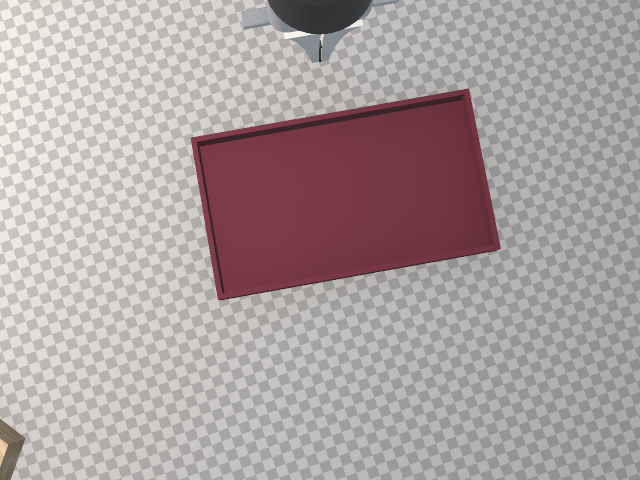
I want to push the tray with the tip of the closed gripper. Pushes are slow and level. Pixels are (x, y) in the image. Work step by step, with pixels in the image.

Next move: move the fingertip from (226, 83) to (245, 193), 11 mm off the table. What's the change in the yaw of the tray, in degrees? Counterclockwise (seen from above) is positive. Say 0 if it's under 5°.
Center of mass: (344, 195)
Looking along the push, its line passes 75 mm right of the center of mass.
Pushing on the right turns it counterclockwise.
Answer: 18
